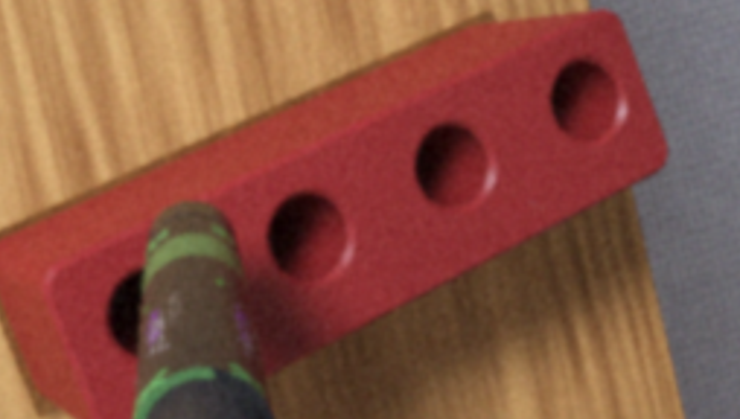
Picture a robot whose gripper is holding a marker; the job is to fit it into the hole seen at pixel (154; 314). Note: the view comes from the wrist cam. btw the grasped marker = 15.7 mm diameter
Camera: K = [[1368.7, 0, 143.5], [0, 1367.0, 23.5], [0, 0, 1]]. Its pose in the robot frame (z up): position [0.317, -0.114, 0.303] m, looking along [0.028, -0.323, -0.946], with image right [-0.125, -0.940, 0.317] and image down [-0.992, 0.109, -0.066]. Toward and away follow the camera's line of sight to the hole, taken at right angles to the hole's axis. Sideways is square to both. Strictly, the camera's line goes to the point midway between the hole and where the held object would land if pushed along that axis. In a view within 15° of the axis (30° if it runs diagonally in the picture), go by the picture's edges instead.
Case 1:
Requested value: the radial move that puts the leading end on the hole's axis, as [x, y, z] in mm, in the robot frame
[-15.1, 1.5, 0.0]
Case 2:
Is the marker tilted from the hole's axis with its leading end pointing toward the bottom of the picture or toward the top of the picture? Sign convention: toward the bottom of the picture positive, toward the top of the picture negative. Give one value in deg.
-14
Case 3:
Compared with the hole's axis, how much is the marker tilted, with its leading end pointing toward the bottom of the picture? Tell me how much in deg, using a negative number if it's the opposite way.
-14
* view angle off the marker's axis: 13°
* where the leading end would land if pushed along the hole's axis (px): [151, 233]
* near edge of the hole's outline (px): [112, 301]
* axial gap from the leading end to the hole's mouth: 22 mm
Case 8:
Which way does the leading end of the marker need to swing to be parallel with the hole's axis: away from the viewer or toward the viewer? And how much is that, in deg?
16° toward
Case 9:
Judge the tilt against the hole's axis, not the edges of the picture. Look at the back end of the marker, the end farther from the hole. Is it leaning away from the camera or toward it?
Toward it
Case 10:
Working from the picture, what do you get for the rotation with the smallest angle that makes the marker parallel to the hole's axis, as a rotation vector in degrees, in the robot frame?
[20, 6, 0]
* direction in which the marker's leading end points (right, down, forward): [0.02, -0.07, 1.00]
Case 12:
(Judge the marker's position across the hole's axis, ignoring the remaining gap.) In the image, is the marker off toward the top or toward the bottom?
Top
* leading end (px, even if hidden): [191, 243]
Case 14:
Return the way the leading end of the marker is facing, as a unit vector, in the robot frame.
[0.10, -0.35, -0.93]
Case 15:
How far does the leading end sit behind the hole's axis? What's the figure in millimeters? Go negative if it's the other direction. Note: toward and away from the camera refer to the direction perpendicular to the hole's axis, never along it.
-5
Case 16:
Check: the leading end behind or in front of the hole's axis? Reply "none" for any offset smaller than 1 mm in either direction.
in front
